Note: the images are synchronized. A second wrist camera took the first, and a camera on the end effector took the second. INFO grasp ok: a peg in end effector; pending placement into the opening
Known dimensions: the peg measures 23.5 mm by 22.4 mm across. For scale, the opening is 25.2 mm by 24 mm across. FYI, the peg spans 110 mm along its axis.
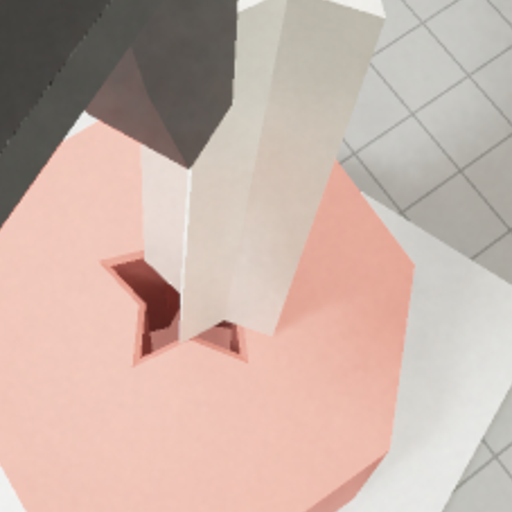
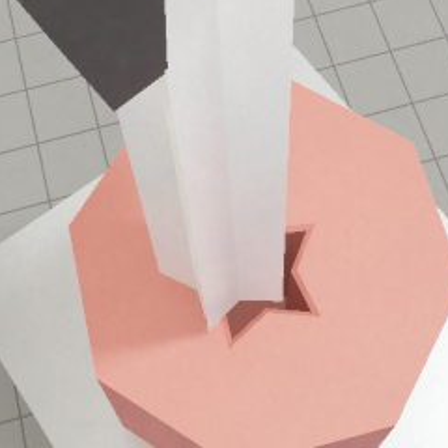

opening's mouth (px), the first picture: (189, 286)
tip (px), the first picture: (220, 277)
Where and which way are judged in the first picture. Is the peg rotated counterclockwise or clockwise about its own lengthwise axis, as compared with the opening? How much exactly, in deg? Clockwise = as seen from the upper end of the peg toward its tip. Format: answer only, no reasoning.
counterclockwise, 3 deg
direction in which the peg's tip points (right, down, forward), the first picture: [-0.06, 0.46, 0.89]
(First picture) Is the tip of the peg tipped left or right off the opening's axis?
left
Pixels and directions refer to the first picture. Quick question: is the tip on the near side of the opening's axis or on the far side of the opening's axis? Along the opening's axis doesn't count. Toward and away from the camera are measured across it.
far side
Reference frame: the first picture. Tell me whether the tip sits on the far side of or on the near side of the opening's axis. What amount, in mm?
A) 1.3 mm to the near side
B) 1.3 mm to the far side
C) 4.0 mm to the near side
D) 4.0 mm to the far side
B
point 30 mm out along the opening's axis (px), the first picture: (186, 224)
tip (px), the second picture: (225, 267)
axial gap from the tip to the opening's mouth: 0.7 mm
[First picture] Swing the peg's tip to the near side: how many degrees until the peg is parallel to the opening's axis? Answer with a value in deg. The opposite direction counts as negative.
1
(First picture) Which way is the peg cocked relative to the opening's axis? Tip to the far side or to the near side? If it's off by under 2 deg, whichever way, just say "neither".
neither
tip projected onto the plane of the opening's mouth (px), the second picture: (225, 268)
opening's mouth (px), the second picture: (252, 269)
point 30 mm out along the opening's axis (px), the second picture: (254, 216)
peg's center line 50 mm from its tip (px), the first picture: (237, 168)
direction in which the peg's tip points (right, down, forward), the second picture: [0.04, 0.54, 0.84]
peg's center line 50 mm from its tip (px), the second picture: (213, 156)
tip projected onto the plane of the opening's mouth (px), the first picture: (220, 278)
